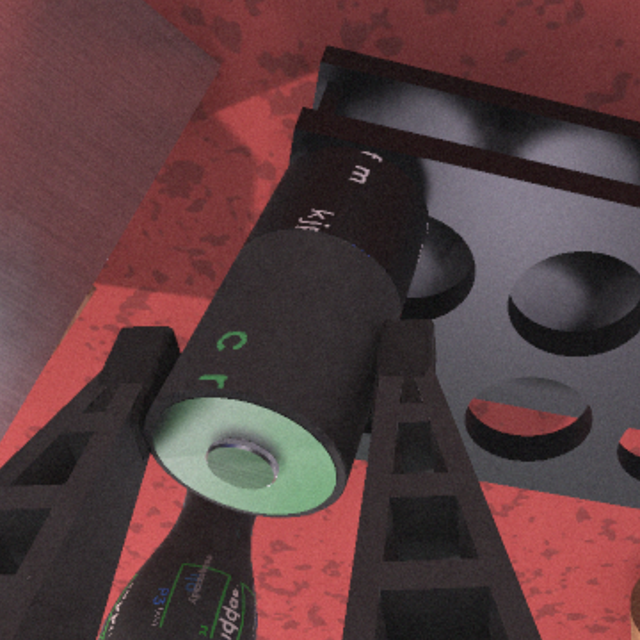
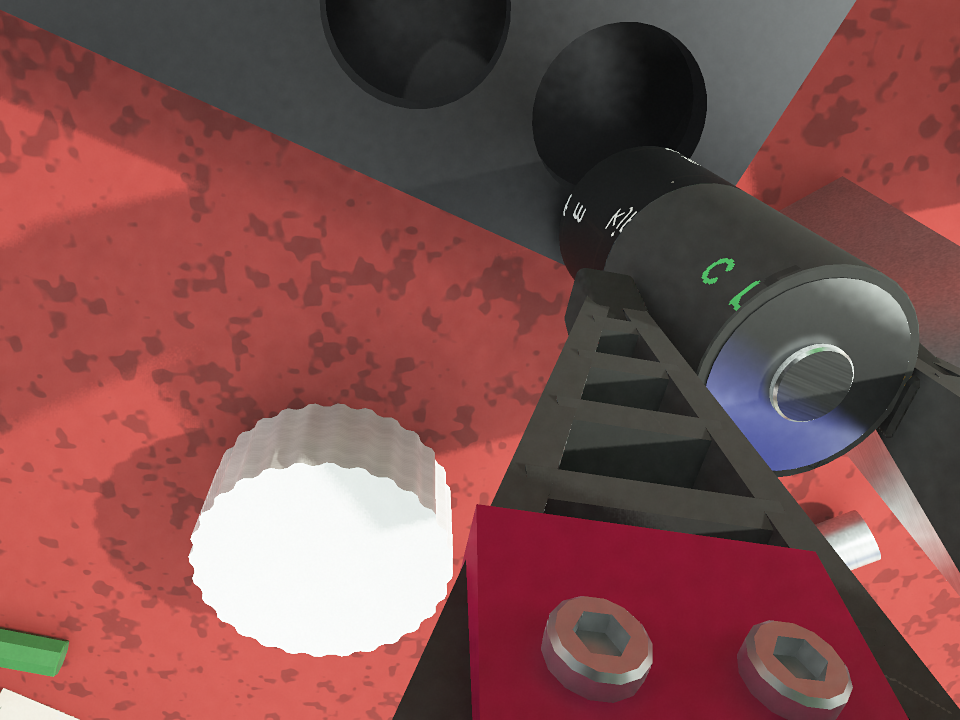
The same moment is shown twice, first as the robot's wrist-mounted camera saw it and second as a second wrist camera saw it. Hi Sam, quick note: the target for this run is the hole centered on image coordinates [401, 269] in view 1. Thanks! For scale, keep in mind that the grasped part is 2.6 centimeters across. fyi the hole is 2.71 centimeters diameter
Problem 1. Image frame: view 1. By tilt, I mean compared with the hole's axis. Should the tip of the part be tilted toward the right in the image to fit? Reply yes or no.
no
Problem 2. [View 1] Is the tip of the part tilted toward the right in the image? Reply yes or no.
yes
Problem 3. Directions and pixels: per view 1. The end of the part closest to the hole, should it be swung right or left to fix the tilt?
It should be swung left.
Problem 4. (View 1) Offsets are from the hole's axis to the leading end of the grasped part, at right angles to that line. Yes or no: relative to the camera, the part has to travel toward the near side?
No
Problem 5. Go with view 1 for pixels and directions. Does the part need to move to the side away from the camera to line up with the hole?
Yes
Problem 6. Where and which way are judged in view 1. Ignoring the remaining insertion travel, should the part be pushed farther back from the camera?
Yes.
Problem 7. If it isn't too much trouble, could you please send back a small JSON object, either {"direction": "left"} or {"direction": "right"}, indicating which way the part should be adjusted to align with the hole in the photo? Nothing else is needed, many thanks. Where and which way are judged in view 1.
{"direction": "right"}
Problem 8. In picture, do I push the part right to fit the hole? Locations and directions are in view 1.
Yes
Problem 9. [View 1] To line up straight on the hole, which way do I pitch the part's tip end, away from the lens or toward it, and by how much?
Away from the lens, 3°
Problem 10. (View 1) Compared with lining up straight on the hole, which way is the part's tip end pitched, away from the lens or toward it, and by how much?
Toward the lens, 3°
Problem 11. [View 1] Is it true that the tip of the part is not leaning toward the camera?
No
